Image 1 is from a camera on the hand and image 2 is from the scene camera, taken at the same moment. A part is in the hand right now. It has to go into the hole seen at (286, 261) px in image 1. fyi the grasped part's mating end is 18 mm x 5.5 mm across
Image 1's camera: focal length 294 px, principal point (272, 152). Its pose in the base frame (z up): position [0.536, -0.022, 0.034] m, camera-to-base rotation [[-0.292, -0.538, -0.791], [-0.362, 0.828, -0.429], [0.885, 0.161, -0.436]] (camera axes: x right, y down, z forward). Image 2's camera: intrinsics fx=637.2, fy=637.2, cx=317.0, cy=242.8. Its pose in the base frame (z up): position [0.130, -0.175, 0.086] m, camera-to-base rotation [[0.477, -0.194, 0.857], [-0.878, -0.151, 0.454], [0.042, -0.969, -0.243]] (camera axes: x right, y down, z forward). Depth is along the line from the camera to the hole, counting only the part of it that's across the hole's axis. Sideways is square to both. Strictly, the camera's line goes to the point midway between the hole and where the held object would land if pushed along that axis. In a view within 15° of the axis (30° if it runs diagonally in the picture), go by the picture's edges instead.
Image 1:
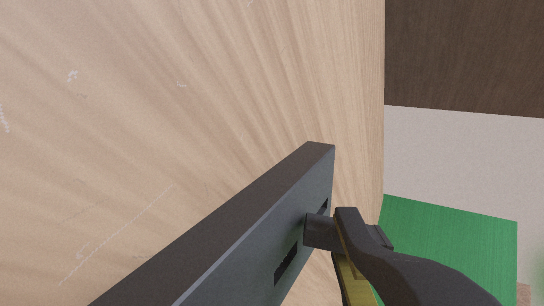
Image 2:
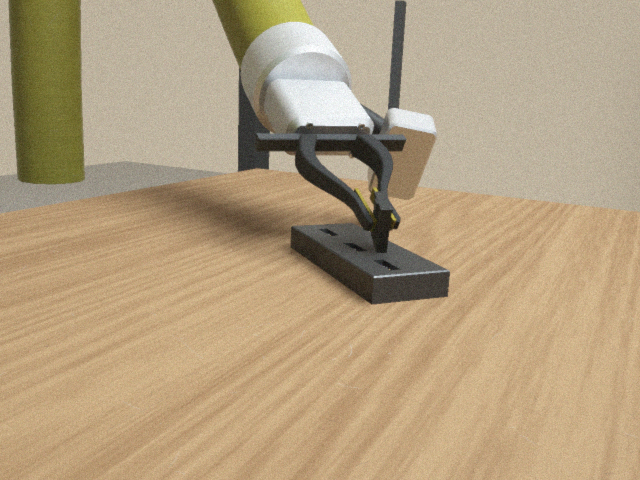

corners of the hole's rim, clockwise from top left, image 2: (343, 243), (352, 242), (367, 250), (357, 251)
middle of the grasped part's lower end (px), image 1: (304, 227)

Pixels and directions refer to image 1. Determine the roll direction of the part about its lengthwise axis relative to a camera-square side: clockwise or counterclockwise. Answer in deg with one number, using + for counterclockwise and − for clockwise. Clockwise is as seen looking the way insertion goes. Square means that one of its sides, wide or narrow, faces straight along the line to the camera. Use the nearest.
19

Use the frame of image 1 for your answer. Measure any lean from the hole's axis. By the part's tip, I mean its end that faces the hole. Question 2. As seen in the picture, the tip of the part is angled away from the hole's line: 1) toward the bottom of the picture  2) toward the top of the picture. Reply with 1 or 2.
1

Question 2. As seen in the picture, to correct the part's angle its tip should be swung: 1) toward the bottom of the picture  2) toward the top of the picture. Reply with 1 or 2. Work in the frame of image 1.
2
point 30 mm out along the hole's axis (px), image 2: (358, 192)
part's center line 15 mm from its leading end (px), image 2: (381, 219)

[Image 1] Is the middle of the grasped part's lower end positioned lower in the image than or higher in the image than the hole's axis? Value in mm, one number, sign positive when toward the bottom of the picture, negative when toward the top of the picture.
-12.7

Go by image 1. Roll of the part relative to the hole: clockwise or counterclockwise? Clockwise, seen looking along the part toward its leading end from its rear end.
clockwise
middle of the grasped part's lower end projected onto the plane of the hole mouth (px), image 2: (378, 249)

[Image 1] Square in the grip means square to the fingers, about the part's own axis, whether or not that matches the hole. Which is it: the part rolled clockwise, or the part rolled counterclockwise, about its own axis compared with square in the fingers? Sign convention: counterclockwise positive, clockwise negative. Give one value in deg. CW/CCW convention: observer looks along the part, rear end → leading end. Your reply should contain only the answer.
-15
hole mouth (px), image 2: (355, 247)

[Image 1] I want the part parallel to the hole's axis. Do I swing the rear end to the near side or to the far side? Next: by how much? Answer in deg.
near side, 18°

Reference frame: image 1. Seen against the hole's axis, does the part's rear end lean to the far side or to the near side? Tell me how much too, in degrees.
far side, 18°
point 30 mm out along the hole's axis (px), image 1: (379, 294)
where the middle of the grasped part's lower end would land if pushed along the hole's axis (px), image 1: (296, 224)
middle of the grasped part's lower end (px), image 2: (378, 243)
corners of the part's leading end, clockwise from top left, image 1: (306, 212), (305, 228), (302, 245), (303, 226)
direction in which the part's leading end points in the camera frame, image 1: [-0.98, -0.18, 0.12]
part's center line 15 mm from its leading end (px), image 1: (348, 236)

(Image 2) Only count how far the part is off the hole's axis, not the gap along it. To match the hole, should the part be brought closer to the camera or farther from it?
Farther
